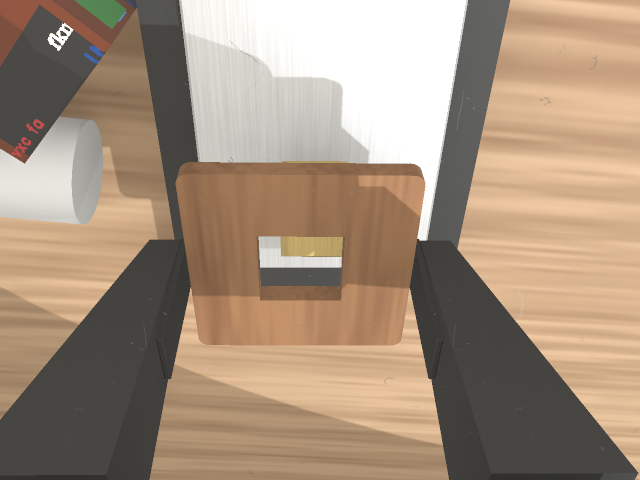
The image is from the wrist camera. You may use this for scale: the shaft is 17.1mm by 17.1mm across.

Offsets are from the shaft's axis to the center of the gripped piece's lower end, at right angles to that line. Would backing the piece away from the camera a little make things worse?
Yes
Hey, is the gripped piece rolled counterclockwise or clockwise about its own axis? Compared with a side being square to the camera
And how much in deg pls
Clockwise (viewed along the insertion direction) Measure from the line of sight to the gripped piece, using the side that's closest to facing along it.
0°
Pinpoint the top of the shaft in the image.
(315, 235)
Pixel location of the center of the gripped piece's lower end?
(300, 255)
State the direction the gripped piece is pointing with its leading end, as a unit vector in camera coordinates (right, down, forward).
[-0.01, -0.62, 0.79]
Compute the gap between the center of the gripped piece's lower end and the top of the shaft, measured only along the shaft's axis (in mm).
6.6 mm
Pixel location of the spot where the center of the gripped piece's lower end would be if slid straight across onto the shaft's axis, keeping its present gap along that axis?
(315, 252)
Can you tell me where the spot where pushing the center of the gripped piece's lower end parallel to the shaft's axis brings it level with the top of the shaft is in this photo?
(300, 238)
